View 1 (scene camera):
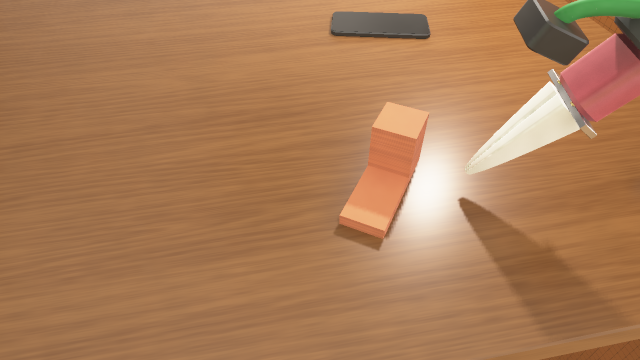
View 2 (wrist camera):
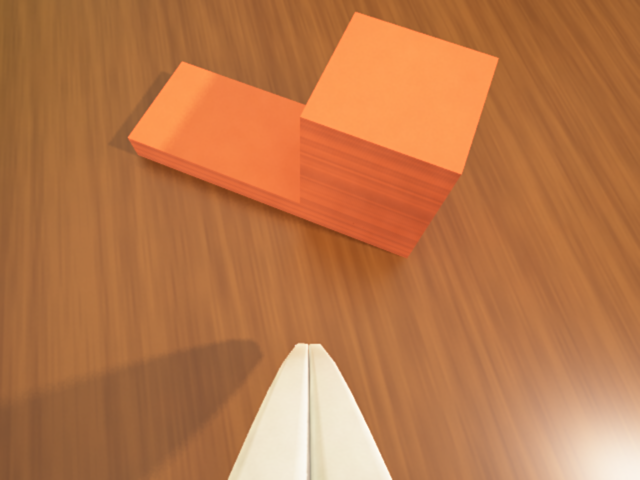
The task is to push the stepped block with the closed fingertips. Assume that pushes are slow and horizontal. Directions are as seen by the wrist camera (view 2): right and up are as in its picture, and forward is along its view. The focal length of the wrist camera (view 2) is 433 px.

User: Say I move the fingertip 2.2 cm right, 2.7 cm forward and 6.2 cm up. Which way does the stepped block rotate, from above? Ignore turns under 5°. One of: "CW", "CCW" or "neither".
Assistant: CCW

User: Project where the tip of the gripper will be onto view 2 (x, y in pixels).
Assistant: [366, 175]

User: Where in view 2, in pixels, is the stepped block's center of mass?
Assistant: [344, 146]

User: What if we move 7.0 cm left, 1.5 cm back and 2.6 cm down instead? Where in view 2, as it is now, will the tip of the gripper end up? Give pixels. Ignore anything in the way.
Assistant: [69, 450]
